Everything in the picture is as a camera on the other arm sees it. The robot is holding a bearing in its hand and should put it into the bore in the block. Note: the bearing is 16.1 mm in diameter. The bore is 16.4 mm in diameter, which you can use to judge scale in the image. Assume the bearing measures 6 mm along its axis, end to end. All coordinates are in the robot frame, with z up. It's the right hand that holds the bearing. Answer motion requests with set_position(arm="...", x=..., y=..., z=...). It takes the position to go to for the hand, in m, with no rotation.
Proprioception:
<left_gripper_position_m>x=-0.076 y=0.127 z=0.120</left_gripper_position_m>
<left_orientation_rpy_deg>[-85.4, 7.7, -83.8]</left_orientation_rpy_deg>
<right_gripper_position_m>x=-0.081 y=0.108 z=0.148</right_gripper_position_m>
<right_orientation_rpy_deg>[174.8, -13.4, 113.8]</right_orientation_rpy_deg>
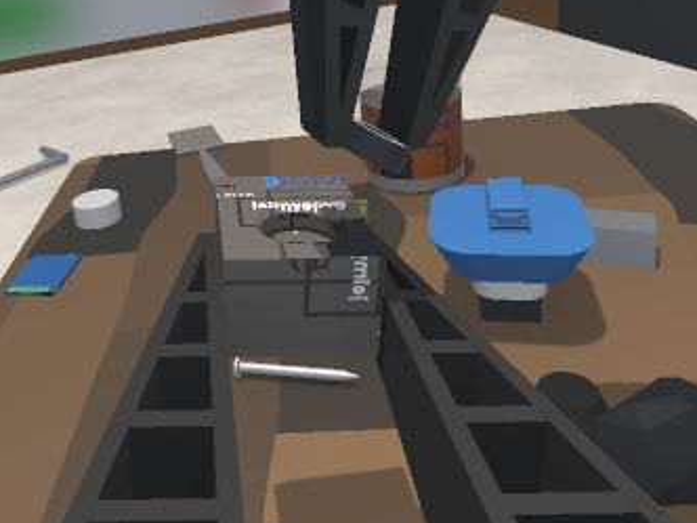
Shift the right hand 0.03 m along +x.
set_position(arm="right", x=-0.051, y=0.108, z=0.148)
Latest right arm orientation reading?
[174.8, -13.4, 113.8]
